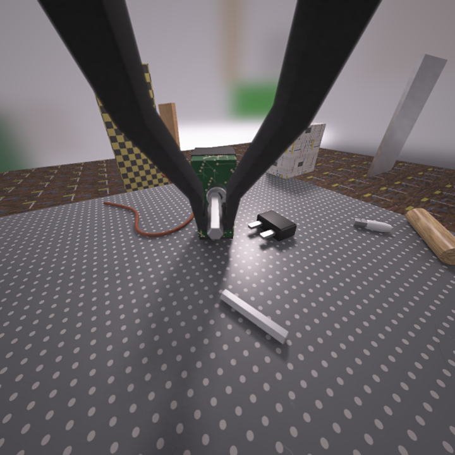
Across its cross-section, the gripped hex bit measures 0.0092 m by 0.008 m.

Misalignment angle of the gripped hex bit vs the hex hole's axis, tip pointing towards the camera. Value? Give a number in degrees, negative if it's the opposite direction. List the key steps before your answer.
Tip at (214, 196)
50 mm back along its center line: (215, 233)
If it were straight, that would be at (215, 233)
The difference has a component of 0.0 px closer to the camera
At about 1.42 px/mm, that's 0.0 / 1.42 = 0.0 mm
Its rear end leans asin(0.0 / 50) = 0° that way
So: 0

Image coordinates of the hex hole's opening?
(216, 197)

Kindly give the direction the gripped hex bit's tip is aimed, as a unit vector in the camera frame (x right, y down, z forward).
[-0.02, -0.55, 0.84]

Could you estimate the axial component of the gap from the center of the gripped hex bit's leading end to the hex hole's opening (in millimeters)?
1.6 mm

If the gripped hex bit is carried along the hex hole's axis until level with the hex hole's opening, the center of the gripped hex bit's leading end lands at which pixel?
(214, 196)

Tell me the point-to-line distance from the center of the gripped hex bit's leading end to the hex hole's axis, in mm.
2.1 mm
